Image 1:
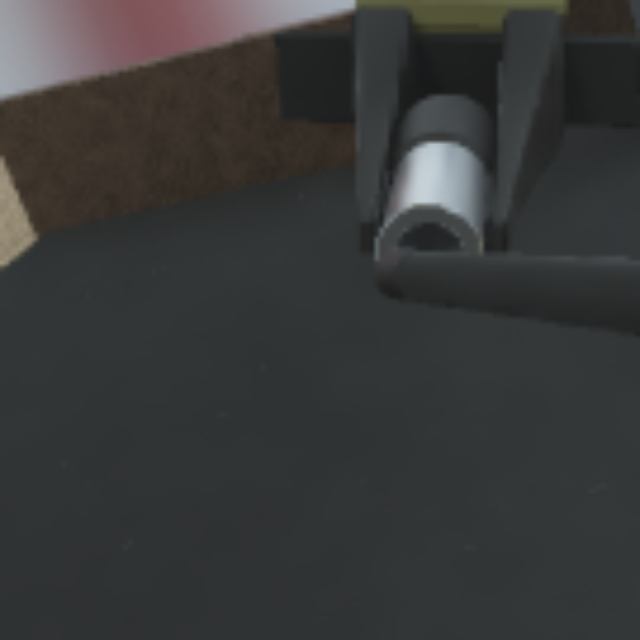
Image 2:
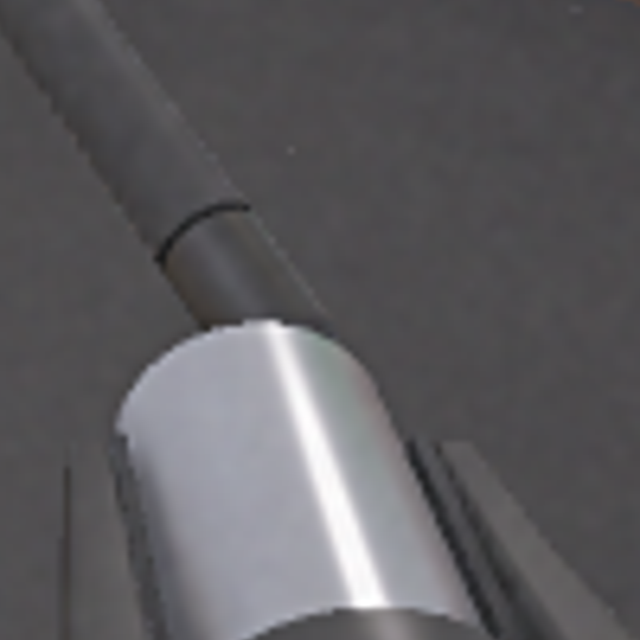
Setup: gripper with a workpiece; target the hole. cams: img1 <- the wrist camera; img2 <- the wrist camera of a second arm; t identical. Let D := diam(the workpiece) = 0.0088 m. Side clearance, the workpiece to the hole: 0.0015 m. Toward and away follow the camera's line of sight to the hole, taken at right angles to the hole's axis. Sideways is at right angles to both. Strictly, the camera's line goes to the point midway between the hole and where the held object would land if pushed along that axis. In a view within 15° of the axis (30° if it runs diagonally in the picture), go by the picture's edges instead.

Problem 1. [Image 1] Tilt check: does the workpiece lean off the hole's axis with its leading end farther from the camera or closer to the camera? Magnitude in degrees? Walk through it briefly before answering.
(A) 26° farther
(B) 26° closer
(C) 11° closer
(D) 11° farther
Leading end at (395, 274)
50 mm back along its center line: (504, 284)
If it were straight, that would be at (362, 424)
The difference has a component of 135.6 px closer to the camera
At about 6.17 px/mm, that's 135.6 / 6.17 = 22.0 mm
Its tail end leans asin(22.0 / 50) = 26° that way, so its leading end points farther from the camera
Final answer: A

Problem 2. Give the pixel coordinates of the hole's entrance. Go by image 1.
(429, 253)

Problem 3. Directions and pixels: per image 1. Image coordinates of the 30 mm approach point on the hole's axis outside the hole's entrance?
(416, 329)

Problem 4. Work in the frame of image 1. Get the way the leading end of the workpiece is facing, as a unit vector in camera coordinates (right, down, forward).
[-0.41, 0.02, 0.91]

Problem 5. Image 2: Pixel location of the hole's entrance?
(247, 438)

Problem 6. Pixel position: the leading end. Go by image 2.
(293, 364)

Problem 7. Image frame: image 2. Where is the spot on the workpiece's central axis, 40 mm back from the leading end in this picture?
(61, 36)

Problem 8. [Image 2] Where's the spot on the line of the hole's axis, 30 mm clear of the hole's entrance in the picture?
(189, 255)

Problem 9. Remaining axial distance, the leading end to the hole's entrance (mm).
10.0 mm

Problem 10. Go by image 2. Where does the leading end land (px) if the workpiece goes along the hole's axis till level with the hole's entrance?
(320, 433)

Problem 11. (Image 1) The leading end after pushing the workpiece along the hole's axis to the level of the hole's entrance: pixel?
(401, 250)

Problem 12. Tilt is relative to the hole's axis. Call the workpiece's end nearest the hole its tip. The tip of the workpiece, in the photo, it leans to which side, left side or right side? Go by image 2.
right

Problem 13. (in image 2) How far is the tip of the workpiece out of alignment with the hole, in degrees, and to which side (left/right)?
14 degrees, right
